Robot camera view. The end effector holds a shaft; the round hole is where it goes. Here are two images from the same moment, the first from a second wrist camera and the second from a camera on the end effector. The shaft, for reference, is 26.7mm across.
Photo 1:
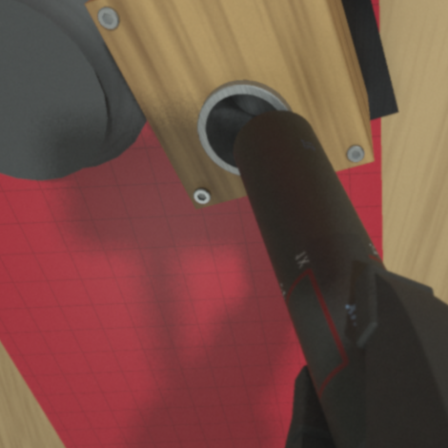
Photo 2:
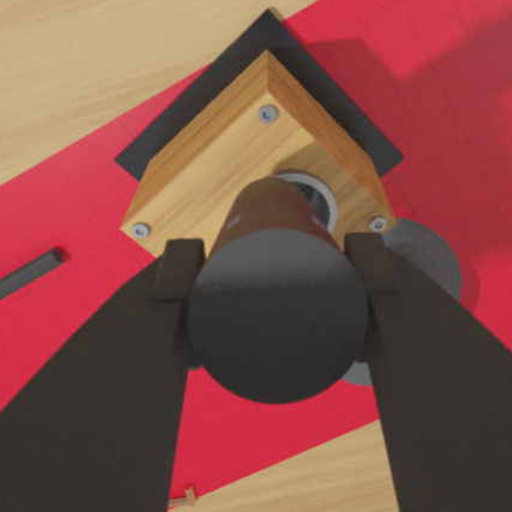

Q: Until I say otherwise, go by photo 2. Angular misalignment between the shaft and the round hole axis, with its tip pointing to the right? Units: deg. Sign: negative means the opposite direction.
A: -1
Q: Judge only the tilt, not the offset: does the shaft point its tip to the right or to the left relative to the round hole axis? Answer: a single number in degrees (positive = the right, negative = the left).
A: -1
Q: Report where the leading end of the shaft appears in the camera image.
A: (271, 217)
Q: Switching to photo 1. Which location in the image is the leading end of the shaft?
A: (275, 147)
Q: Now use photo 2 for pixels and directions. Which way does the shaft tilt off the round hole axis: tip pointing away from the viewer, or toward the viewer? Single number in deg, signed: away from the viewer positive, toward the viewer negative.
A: +21
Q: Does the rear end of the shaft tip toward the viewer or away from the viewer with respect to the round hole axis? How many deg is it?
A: toward, 21°
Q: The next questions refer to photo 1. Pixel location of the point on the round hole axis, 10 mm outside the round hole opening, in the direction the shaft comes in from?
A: (243, 147)
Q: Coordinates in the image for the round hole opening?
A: (246, 133)
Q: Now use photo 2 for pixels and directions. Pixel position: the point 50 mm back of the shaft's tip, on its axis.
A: (273, 245)
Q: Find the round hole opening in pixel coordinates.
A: (292, 216)
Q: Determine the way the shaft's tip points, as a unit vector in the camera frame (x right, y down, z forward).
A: [-0.06, -0.09, 0.99]
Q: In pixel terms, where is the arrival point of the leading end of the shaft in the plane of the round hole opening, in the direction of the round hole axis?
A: (270, 194)
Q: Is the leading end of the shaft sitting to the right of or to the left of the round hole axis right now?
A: left
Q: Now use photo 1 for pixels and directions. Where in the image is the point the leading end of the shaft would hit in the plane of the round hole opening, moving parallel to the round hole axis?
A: (279, 125)
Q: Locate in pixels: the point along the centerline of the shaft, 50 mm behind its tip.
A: (322, 256)
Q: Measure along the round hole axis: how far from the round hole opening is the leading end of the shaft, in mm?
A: 16.6 mm
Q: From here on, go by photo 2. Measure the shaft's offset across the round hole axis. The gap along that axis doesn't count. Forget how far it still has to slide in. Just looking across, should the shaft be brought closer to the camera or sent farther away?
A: farther away
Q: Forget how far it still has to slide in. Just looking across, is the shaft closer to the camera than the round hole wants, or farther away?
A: closer
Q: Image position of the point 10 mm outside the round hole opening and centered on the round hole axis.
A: (293, 230)
